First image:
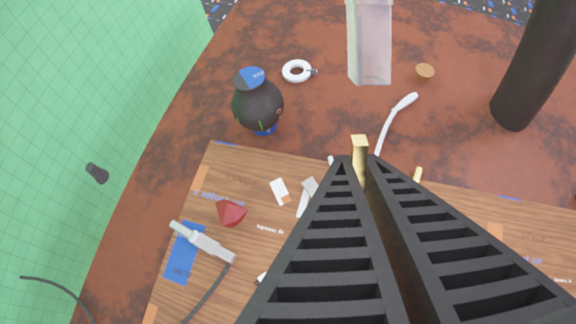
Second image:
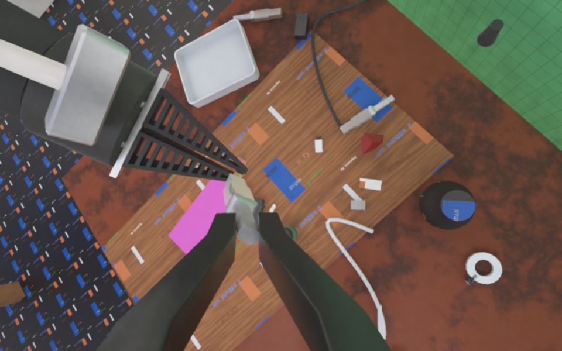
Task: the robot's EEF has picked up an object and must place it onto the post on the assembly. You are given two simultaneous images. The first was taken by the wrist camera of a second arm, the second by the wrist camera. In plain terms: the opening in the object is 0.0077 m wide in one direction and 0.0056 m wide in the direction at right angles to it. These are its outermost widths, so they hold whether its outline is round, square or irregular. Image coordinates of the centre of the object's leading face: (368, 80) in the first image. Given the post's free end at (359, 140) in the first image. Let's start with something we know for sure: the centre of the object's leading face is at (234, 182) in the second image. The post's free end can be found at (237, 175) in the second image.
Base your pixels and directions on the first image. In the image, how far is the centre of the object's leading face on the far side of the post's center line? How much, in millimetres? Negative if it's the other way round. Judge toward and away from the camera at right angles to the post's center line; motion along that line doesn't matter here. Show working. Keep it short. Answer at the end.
Leading end at (368, 80), post at (359, 140)
Gap along the axis ≈ 21.8 mm
Pushed straight on, it lands at (364, 141)
Its miss has a component of 0.9 px nearer to the camera
Scale that way ≈ 1.53 px/mm
Offset = 0.9 / 1.53 = 0.6 mm
Final answer: -0.6
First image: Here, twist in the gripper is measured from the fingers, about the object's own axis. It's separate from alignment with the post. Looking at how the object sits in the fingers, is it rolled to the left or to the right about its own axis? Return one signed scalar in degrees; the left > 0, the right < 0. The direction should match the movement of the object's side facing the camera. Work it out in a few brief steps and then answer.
Across its leading end, its midline runs from (351, 81) to (385, 80)
Square in the fingers, that would run from (354, 82) to (381, 78)
So it's rolled about 26° to the left
Final answer: 26
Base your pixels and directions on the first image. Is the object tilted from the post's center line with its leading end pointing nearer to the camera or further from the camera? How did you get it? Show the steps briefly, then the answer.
If it were straight, the object would be seen about 70° from end-on
It's seen about 76° from end-on
Its rear end leans 76 - 70 = 6° further from the camera, so its leading end points nearer to the camera
Final answer: nearer
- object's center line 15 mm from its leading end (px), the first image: (368, 31)
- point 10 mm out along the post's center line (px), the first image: (361, 113)
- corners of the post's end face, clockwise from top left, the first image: (350, 135), (365, 134), (368, 145), (353, 146)
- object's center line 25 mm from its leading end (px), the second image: (237, 191)
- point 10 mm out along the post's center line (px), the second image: (237, 178)
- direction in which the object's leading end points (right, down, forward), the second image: [-0.22, -0.24, 0.94]
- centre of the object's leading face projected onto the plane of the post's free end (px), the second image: (235, 176)
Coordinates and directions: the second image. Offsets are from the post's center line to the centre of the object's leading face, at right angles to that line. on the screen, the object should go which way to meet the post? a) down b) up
b
